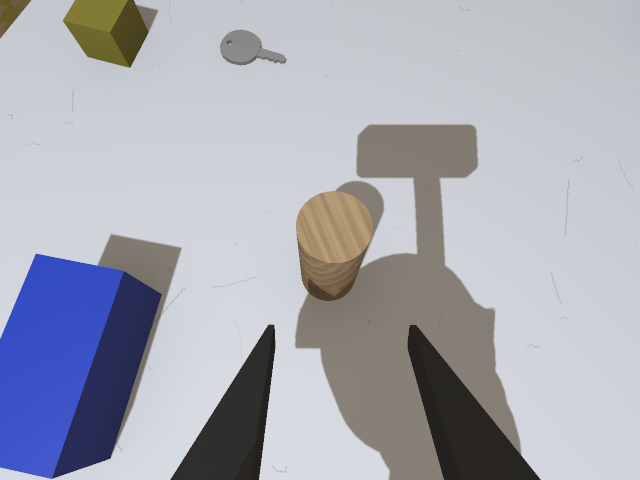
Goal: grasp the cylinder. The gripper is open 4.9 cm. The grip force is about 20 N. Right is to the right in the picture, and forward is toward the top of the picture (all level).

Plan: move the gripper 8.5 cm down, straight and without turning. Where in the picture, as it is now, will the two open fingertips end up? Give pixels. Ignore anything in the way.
(288, 352) and (377, 352)

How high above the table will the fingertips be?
0.8 cm

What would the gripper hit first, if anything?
Nothing

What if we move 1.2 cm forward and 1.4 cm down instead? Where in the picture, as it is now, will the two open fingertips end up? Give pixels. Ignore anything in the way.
(278, 307) and (399, 308)

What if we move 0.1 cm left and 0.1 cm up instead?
(271, 334) and (406, 334)

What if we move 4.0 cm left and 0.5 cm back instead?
(164, 349) and (299, 350)
